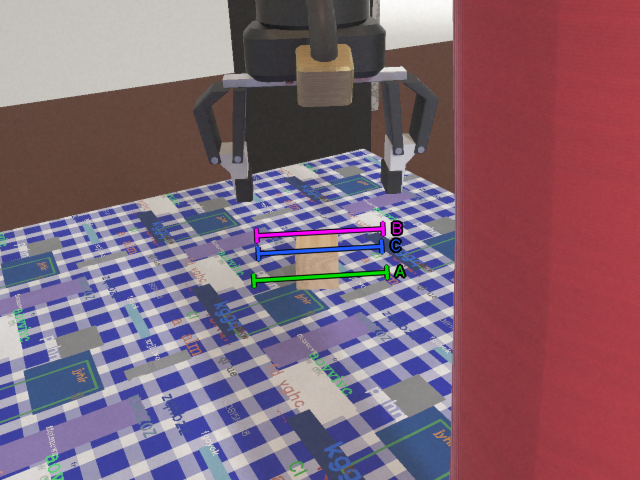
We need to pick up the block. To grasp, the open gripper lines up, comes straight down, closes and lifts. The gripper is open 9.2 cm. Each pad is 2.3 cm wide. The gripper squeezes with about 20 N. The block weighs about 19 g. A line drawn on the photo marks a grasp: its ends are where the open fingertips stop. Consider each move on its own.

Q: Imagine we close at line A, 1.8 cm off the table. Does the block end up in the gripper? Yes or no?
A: No

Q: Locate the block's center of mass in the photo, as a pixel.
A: (317, 259)

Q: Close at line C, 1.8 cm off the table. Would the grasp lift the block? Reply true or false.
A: true
